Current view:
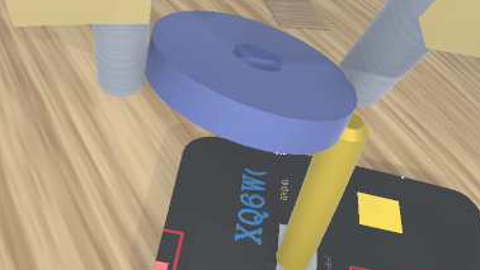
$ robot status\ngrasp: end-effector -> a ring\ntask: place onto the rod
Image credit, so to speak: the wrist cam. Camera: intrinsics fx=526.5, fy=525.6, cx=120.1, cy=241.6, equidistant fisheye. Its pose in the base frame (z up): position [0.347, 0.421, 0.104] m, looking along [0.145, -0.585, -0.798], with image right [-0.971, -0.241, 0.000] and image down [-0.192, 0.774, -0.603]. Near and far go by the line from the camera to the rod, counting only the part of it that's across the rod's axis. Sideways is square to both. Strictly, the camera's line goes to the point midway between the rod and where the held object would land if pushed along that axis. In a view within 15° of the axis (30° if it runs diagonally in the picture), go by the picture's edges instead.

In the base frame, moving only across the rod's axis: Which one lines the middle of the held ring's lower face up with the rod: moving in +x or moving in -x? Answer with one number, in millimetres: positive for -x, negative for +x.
25.3
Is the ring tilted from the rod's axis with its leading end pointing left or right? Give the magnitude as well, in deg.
left, 7°
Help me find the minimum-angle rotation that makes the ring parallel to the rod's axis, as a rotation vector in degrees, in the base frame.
[-8, 9, 0]
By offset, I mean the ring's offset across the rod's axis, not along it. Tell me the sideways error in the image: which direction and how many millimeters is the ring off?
Left, 24.1 mm
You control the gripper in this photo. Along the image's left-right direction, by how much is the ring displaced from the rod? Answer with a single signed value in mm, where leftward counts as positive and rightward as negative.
+24.1 mm
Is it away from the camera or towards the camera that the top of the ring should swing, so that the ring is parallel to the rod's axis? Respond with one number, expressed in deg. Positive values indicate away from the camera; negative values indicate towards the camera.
-10
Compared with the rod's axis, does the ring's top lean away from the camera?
yes
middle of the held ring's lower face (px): (246, 89)
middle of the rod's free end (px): (349, 119)
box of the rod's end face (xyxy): [335, 110, 363, 129]
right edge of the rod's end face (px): (363, 124)
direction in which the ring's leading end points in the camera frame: [-0.18, 0.67, 0.72]
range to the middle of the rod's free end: 12.6 cm
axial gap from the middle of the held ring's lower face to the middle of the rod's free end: 5.7 mm
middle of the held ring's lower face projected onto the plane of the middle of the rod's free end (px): (242, 109)
